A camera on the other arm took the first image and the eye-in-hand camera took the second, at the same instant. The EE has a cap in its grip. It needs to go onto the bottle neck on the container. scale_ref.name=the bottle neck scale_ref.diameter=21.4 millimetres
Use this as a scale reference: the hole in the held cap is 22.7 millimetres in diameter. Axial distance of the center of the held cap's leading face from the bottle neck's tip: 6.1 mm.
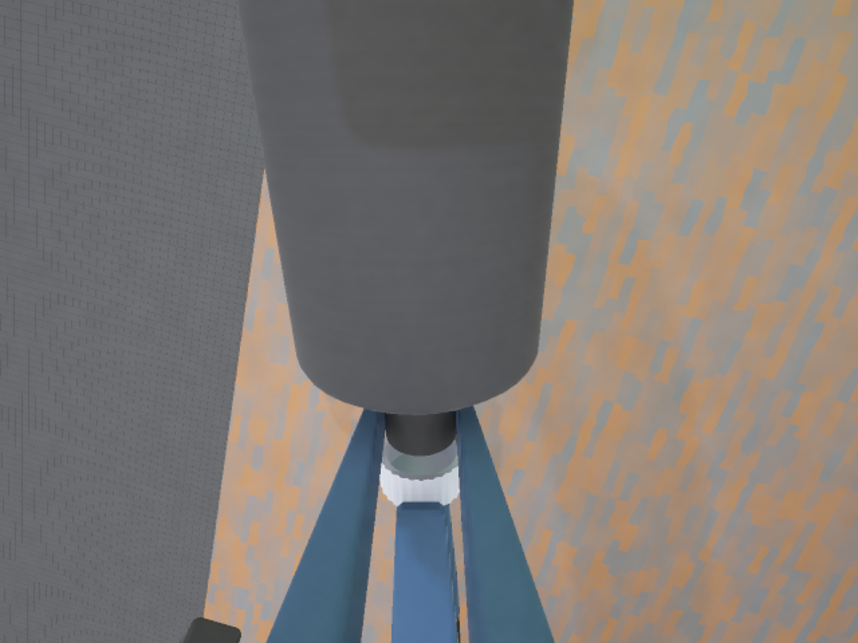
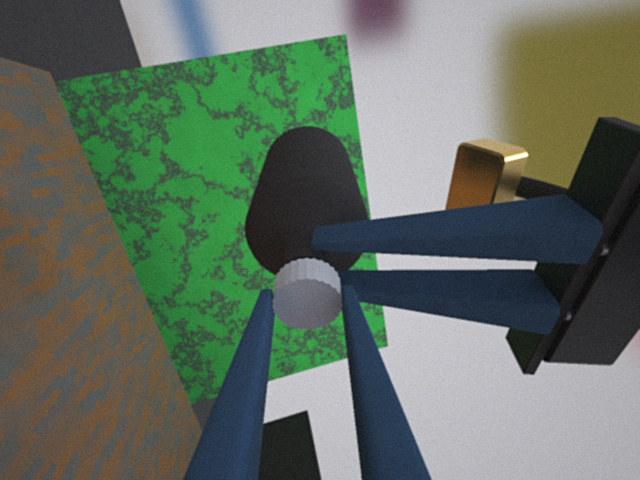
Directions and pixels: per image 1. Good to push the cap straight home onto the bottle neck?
Yes. It's lined up and straight, so guide it straight on.
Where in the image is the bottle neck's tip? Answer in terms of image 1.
(421, 432)
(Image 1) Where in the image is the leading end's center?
(421, 448)
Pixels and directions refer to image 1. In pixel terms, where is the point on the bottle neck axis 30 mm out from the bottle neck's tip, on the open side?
(423, 503)
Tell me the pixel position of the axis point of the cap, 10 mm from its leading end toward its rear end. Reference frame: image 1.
(422, 472)
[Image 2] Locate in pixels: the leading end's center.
(307, 284)
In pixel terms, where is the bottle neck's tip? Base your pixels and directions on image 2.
(307, 275)
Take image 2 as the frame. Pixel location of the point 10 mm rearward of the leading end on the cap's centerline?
(307, 301)
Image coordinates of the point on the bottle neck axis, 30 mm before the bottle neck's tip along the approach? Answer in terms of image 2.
(307, 329)
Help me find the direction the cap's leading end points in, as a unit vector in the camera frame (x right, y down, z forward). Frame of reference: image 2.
[-0.03, -0.55, 0.84]
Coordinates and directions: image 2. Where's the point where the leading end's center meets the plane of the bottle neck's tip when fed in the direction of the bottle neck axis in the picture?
(307, 274)
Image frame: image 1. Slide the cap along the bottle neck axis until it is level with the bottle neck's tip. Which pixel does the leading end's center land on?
(420, 432)
